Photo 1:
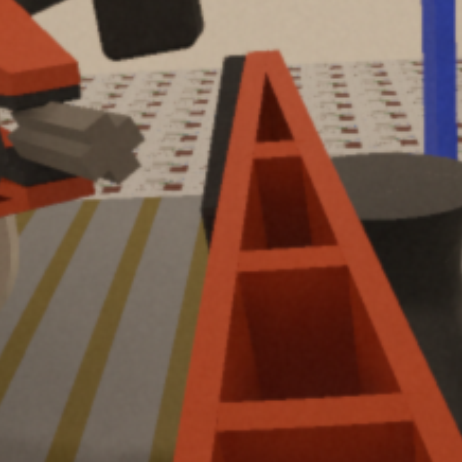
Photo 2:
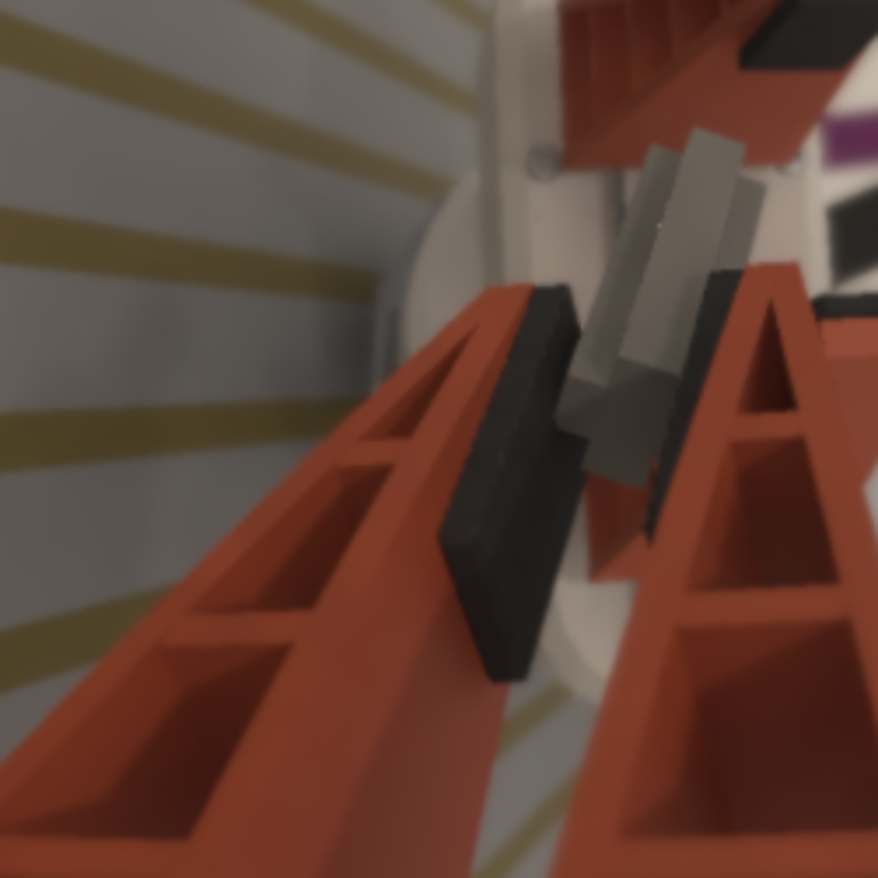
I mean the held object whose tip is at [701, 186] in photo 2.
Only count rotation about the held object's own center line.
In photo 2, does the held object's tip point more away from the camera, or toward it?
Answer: Away
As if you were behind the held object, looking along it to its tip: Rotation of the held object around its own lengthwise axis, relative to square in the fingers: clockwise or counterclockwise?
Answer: Clockwise
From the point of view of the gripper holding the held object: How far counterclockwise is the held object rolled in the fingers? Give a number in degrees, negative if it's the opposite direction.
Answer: -27
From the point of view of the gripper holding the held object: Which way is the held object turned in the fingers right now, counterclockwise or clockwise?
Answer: Clockwise
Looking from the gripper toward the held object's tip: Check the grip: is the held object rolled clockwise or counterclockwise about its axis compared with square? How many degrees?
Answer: 27° clockwise
